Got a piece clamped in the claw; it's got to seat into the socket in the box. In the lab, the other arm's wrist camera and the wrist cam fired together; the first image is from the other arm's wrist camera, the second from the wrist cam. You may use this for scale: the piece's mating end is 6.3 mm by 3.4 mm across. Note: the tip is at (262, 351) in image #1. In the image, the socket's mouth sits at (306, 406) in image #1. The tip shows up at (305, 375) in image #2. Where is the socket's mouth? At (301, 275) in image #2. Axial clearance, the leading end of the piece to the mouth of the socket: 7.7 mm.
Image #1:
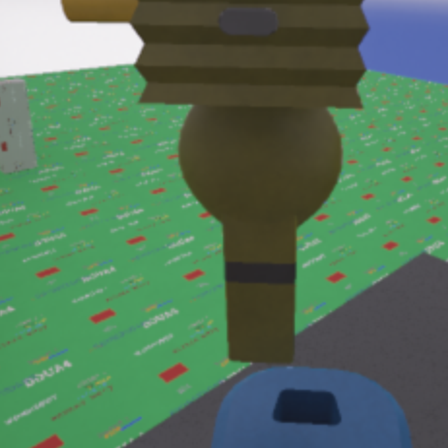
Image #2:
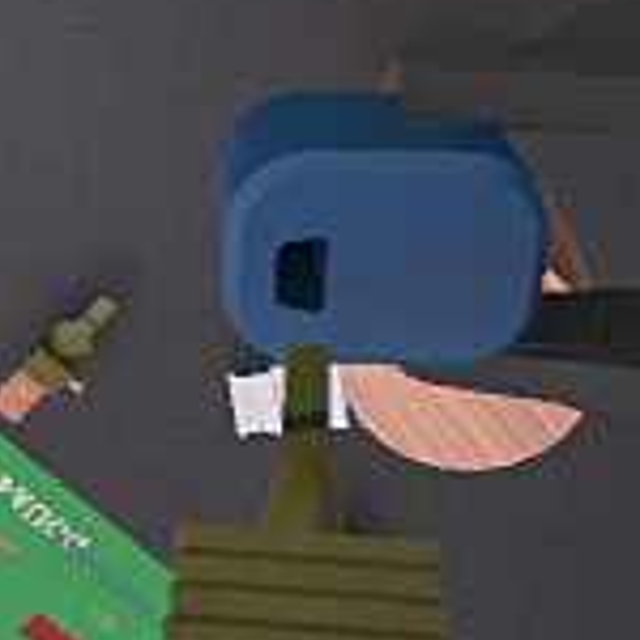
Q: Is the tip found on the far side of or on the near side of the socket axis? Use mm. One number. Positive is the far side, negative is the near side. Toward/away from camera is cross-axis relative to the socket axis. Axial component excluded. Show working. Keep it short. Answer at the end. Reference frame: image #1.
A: Image #1: tip at (262, 351), socket at (306, 406)
Image #2: tip at (305, 375), socket at (301, 275)
Let g be the gap along the axis, d the offset away from image #1's camera, and s the offset to the right in image #1
s ≈ -4.7 mm
In image #1 it looks 4.6 mm out along the axis: 0.62 g + 0.78 d + 0.05 s = 4.6
In image #2 it looks -0.9 mm across the axis (right is positive): -0.98 d + 0.18 s = -0.9
Solving: g = 7.7 mm, d = 0.1 mm
So: 0.1
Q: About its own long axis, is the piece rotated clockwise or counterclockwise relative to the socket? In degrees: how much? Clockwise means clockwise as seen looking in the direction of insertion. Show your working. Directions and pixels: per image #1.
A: Across its tip, its midline runs from (230, 350) to (294, 352)
Matched to the socket, that would run from (230, 349) to (294, 352)
So it's rolled about 0°
So: 0 deg
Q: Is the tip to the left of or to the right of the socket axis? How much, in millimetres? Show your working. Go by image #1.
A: Tip at (262, 351), socket at (306, 406)
Gap along the axis ≈ 7.7 mm
Pushed straight in, it lands at (261, 403)
Its miss has a component of 45.4 px left
Scale that way ≈ 9.56 px/mm
Offset = 45.4 / 9.56 = 4.7 mm
So: Left, 4.7 mm
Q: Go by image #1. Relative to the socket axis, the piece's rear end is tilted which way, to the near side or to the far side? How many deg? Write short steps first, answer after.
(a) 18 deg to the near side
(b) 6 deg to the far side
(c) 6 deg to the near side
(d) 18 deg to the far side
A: If it were straight, the piece would be seen about 43° from end-on
It's seen about 49° from end-on
Its rear end leans 49 - 43 = 6° to the far side, so its tip points to the near side
So: b
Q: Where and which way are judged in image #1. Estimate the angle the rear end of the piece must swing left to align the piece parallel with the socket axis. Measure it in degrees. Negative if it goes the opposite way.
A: -1
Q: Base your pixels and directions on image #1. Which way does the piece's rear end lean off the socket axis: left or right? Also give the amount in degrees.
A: Left, 1 deg
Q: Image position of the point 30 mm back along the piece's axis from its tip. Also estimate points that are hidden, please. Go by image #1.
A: (259, 33)
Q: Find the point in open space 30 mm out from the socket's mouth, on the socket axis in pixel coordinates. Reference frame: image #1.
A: (326, 146)
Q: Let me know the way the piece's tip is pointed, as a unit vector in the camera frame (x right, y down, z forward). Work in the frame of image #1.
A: [-0.01, 0.90, 0.44]
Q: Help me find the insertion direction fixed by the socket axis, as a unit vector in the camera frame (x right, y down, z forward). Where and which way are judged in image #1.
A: [-0.03, 0.85, 0.52]
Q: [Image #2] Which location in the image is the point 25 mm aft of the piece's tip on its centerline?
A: (302, 611)
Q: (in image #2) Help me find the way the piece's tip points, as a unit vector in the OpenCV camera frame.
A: [0.10, -0.38, 0.92]
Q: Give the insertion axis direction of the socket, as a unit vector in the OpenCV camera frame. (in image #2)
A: [0.01, -0.36, 0.93]
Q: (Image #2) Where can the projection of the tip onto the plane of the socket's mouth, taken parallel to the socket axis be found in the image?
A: (298, 325)
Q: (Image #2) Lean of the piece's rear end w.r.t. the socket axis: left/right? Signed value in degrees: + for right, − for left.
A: -5
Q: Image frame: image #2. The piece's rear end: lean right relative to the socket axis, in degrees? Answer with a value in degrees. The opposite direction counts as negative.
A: -5
